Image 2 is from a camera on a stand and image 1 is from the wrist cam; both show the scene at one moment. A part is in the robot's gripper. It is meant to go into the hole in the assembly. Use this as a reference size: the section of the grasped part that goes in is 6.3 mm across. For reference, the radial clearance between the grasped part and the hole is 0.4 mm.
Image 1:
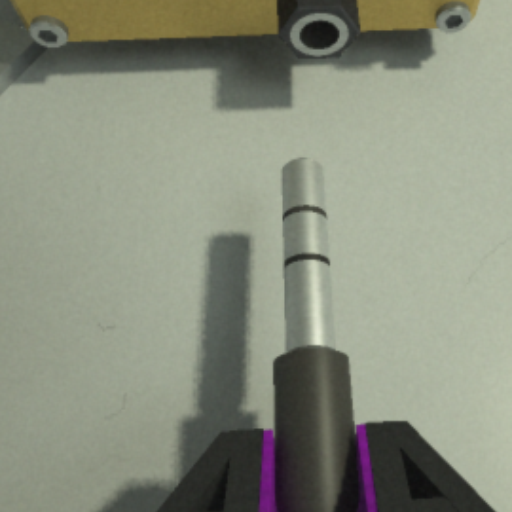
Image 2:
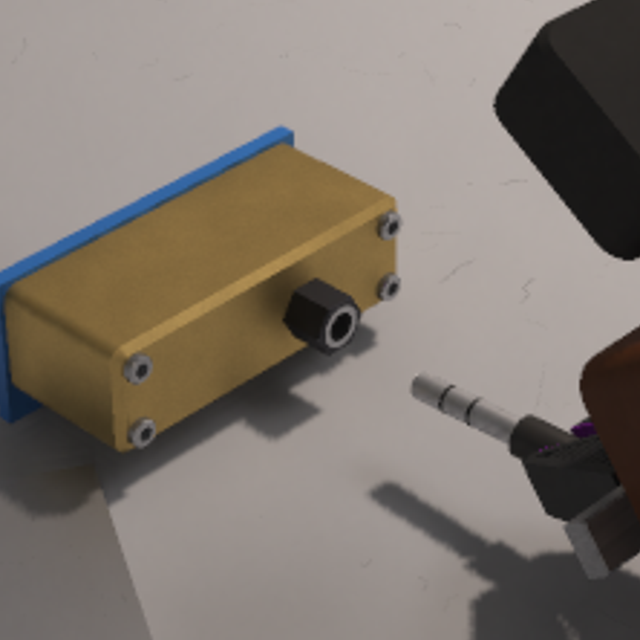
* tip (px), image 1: [302, 166]
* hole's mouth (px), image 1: [319, 35]
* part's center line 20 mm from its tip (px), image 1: [307, 287]
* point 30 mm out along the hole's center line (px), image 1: [329, 181]
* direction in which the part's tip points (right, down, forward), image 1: [-0.06, -0.84, 0.55]
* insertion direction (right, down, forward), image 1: [-0.05, -0.86, 0.51]
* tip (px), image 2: [417, 383]
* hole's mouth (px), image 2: [340, 326]
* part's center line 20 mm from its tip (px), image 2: [487, 418]
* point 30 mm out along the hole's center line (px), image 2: [440, 381]
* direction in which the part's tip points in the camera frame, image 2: [-0.70, -0.37, 0.61]
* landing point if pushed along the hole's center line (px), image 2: [328, 334]
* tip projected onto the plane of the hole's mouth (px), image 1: [296, 36]

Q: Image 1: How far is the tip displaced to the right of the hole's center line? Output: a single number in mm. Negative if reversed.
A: -4.0

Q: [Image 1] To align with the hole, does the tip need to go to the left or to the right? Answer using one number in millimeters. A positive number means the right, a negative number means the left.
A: 4.0

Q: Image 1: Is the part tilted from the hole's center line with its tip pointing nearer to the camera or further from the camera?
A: further

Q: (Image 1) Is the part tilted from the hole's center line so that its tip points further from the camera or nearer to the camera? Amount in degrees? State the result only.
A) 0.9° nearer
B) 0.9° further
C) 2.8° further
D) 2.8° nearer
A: C

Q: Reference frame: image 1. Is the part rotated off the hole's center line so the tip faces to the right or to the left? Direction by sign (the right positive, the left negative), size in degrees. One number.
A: -0.2

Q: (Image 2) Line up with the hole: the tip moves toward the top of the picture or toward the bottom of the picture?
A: up

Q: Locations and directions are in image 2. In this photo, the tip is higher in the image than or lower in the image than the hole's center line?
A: lower
